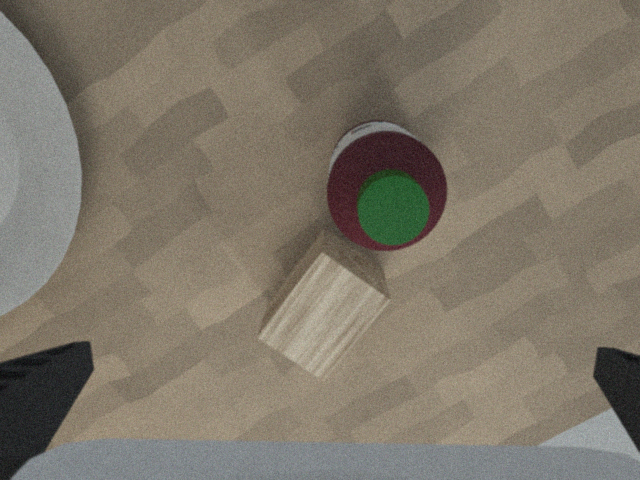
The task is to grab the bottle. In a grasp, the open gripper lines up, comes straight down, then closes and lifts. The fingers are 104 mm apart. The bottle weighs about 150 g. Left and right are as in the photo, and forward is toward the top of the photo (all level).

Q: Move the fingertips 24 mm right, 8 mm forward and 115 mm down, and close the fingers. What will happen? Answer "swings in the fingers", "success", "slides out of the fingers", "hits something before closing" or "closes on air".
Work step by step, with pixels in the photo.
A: Open fingertips: (271, 201) and (531, 202)
Their height above the table: 105 mm
Way in: clear.
The fingers overlap it by 5 mm from their tips.
Width at the pads: 27 mm
Once gripped, the pads press on it head-on.
Weight: about 150 g
Center of mass: (381, 181), 3 mm horizontally from the middle of where it's gripped
The pads can hold that.
Answer: success
